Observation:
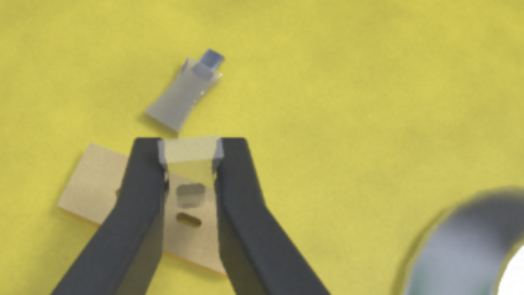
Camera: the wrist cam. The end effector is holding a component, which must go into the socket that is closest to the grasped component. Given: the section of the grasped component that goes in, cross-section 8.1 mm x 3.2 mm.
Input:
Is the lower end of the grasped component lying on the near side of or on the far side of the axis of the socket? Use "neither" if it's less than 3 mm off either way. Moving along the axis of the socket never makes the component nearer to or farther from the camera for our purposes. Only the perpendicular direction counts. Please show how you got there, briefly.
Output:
Lower end at (190, 203), socket at (188, 220)
Gap along the axis ≈ 10.3 mm
Pushed straight in, it lands at (190, 214)
Its miss has a component of 5.5 px to the far side
Scale that way ≈ 3.05 px/mm
Offset = 5.5 / 3.05 = 1.8 mm
Answer: neither
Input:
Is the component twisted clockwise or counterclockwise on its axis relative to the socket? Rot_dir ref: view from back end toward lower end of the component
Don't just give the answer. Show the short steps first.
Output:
Across its lower end, its midline runs from (177, 204) to (203, 202)
Matched to the socket, that would run from (178, 198) to (202, 207)
So it's rolled about 28° counterclockwise
Answer: Counterclockwise
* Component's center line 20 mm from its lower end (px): (190, 176)
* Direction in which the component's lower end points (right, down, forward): [0.00, 0.42, 0.91]
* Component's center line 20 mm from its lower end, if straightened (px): (190, 176)
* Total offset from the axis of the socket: 1.9 mm
